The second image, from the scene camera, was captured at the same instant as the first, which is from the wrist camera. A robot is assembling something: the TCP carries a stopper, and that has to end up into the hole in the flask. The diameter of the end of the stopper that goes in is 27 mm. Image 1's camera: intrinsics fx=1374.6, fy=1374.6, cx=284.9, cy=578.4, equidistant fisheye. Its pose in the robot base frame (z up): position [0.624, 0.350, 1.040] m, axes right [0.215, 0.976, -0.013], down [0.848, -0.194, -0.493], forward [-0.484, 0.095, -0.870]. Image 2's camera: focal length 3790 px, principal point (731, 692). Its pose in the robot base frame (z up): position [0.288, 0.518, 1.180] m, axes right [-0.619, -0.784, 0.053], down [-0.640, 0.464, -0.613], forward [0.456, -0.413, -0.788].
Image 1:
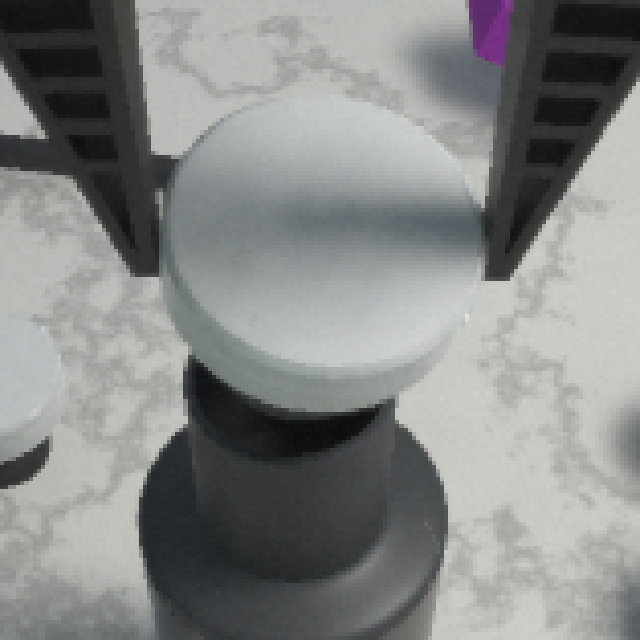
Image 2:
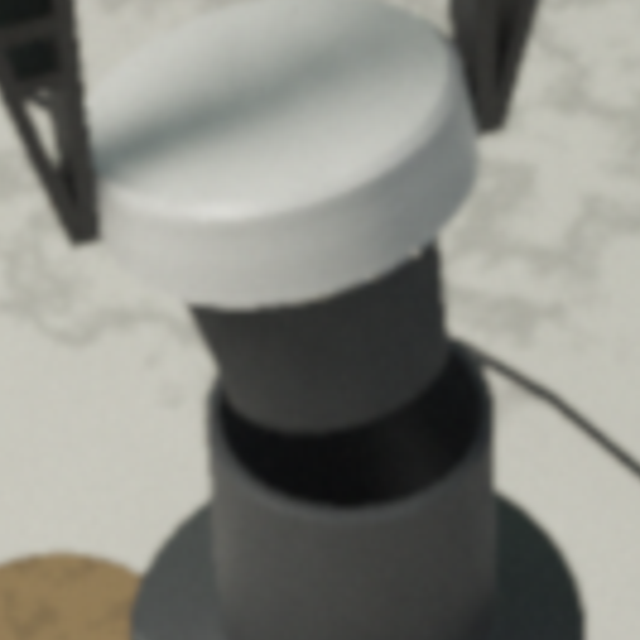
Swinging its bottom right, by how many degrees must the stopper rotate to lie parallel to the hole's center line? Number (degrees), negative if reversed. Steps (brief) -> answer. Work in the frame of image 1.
Bottom at (298, 340)
30 mm back along its center line: (325, 230)
If it were straight, that would be at (297, 180)
The difference has a component of 26.5 px right
At about 8.64 px/mm, that's 26.5 / 8.64 = 3.1 mm
Its tail end leans asin(3.1 / 30) = 6° that way, so its bottom points left
Answer: 6

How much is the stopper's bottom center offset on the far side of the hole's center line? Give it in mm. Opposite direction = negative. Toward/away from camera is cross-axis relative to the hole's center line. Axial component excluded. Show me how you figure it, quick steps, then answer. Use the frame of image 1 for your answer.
Image 1: bottom at (298, 340), hole at (290, 375)
Image 2: bottom at (336, 359), hole at (350, 408)
Let g be the gap along the axis, d the offset away from image 1's camera, and s the offset to the right in image 1
s ≈ 1.2 mm
In image 1 it looks 4.7 mm out along the axis: 0.62 g + 0.79 d = 4.7
In image 2 it looks 5.0 mm out along the axis: 0.67 g - 0.69 d - 0.27 s = 5.0
Solving: g = 7.8 mm, d = -0.2 mm
Answer: -0.2

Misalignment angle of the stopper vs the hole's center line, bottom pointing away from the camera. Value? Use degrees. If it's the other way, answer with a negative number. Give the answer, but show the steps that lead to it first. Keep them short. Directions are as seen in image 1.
Bottom at (298, 340)
30 mm back along its center line: (325, 230)
If it were straight, that would be at (297, 180)
The difference has a component of 44.5 px towards the camera
At about 6.03 px/mm, that's 44.5 / 6.03 = 7.4 mm
Its tail end leans asin(7.4 / 30) = 14° that way, so its bottom points away from the camera
Answer: 14

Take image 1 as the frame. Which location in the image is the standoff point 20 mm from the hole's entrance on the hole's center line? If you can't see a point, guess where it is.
(288, 279)

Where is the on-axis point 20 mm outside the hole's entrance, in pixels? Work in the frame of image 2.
(345, 272)

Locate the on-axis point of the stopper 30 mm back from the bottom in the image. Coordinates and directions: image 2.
(268, 110)

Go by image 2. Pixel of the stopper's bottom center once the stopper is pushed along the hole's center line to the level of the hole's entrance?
(339, 411)

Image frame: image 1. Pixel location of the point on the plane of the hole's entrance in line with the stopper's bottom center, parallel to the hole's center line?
(299, 376)

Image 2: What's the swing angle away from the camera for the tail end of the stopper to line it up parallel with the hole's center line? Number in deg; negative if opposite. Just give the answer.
-11
